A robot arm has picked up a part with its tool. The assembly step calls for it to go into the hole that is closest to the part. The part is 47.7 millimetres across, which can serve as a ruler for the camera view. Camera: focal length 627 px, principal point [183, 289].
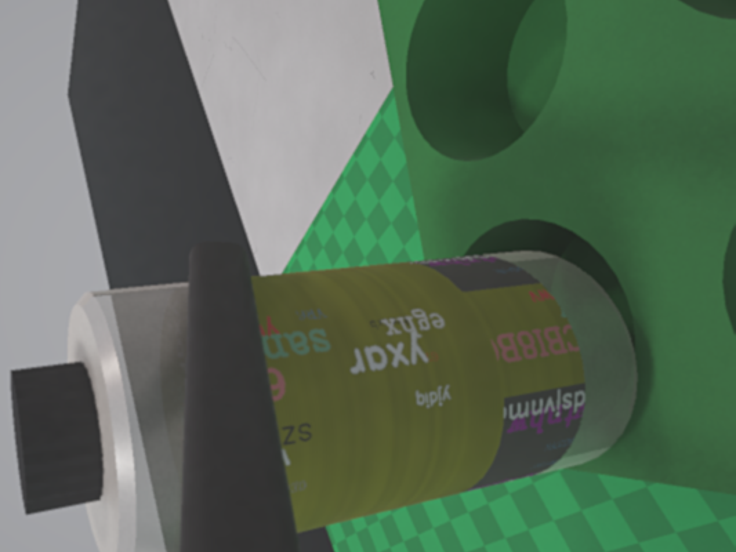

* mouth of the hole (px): [526, 326]
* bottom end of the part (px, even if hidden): [536, 356]
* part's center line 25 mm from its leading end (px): [446, 371]
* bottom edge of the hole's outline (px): [555, 435]
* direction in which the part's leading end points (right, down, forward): [0.94, -0.09, 0.32]
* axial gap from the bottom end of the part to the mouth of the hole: 2.7 mm
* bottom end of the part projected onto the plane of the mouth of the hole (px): [545, 354]

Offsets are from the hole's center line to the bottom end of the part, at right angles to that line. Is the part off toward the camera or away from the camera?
toward the camera

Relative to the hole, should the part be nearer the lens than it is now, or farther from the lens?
Farther

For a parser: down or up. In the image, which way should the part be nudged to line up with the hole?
up

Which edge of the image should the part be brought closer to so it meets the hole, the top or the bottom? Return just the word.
top

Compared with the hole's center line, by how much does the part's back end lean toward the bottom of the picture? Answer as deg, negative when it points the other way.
-0.7
